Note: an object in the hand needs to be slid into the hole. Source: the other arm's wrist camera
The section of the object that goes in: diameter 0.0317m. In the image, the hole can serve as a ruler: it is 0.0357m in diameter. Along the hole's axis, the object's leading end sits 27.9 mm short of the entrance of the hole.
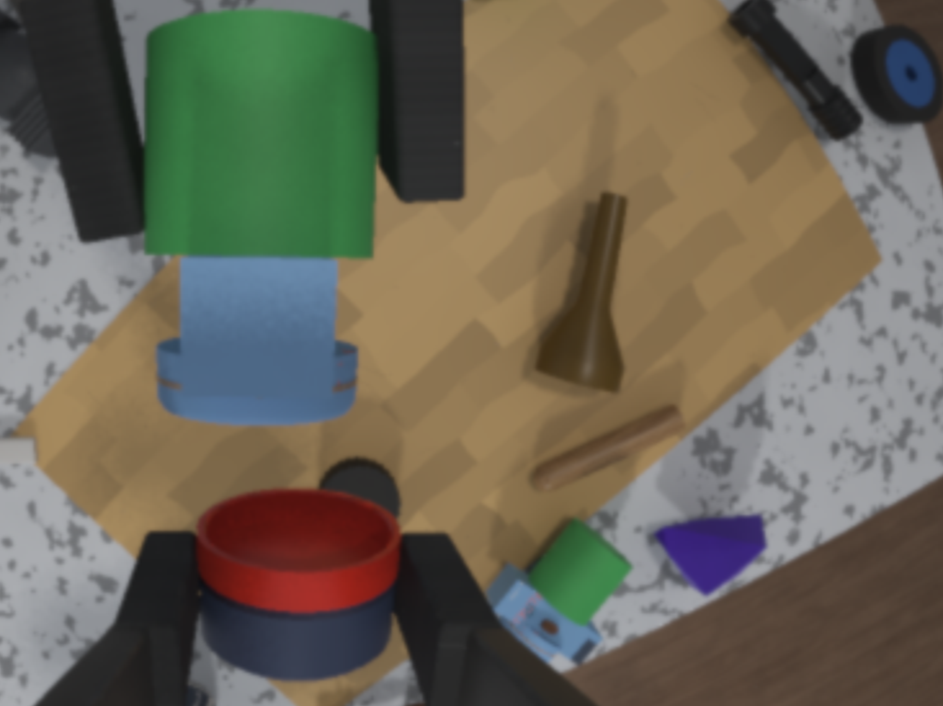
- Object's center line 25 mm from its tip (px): (258, 247)
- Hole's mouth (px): (298, 525)

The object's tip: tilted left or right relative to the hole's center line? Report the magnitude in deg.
0.9° left
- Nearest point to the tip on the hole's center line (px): (302, 383)
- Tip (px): (256, 403)

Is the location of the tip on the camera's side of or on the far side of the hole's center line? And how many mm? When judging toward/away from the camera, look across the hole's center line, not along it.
14.2 mm to the camera's side

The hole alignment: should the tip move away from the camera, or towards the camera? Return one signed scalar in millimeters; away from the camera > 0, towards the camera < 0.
+14.2
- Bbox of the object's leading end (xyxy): [162, 385, 350, 425]

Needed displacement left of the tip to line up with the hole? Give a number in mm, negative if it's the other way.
-7.7

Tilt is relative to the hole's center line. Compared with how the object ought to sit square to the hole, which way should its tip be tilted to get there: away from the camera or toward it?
Away from the camera

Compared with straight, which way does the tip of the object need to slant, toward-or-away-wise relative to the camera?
Away from the camera

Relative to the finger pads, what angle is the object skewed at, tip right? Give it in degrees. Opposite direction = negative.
-8.2
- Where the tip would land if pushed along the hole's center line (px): (256, 557)
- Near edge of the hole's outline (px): (300, 567)
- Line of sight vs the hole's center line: 65.8°
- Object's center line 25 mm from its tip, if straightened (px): (256, 248)
